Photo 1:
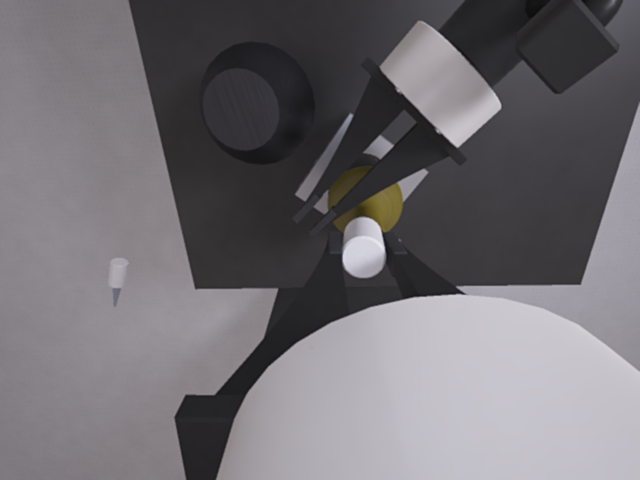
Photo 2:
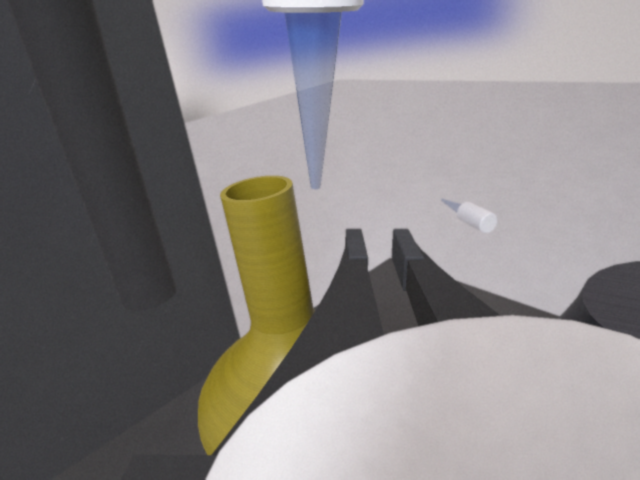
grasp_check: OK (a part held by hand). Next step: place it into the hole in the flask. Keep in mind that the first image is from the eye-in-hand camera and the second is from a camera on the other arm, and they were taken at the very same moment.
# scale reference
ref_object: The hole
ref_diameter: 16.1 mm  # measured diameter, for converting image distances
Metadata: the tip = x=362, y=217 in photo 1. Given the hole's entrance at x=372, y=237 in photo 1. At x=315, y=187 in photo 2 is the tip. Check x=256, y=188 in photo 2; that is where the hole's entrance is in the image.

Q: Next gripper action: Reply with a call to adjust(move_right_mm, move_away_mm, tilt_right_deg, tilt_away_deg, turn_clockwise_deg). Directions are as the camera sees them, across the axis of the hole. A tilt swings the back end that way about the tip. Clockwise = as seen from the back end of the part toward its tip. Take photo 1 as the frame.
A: adjust(4.0, 16.2, 2, 7, 0)
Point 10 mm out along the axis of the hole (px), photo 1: x=374, y=244
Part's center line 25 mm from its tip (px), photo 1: x=362, y=227
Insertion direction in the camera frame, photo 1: [0.05, -0.41, 0.91]
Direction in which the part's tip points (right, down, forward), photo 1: [0.11, -0.31, 0.94]
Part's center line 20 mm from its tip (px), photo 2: x=314, y=104
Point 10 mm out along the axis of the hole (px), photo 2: x=248, y=150
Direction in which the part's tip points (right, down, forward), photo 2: [0.01, 0.88, 0.48]
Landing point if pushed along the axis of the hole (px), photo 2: x=315, y=188
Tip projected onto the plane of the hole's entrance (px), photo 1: x=362, y=217
